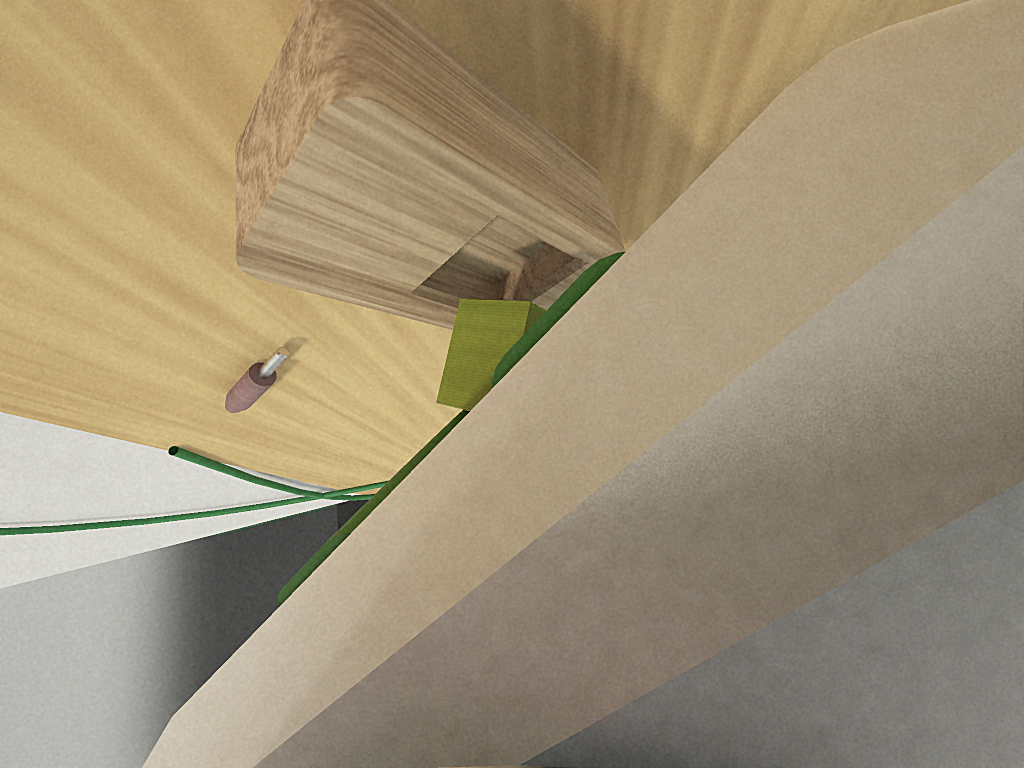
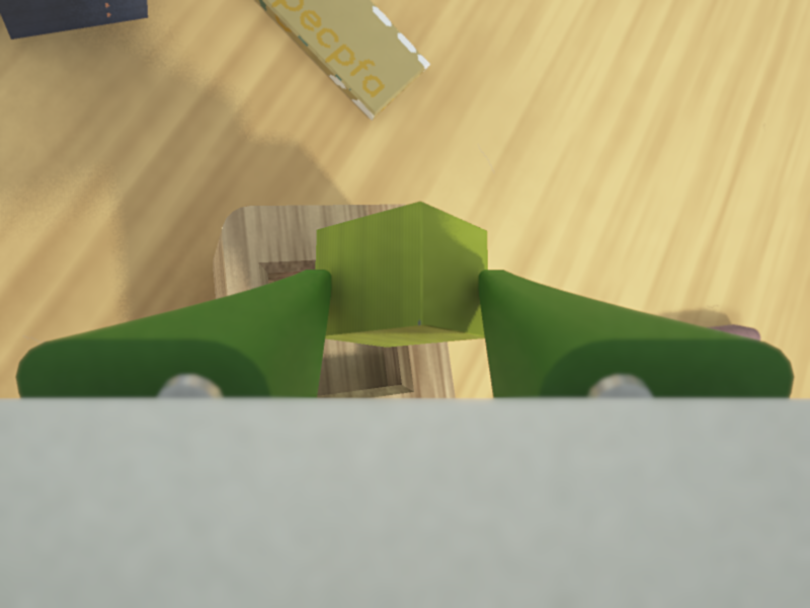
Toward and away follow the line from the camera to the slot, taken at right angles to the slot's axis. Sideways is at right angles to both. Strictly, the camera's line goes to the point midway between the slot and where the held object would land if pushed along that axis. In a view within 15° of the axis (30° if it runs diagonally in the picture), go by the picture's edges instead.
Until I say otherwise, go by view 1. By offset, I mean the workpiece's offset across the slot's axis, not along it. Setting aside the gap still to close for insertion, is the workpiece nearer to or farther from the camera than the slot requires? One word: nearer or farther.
farther
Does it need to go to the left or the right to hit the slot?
left
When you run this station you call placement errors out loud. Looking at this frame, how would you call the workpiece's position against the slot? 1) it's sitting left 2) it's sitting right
2
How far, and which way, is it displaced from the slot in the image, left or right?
2.3 mm right
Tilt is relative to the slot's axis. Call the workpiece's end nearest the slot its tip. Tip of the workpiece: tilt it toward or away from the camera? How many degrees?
Away, 16°
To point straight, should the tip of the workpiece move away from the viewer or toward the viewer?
away
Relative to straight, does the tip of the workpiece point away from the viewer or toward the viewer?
toward
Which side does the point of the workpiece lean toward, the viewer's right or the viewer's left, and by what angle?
The viewer's right, 26°
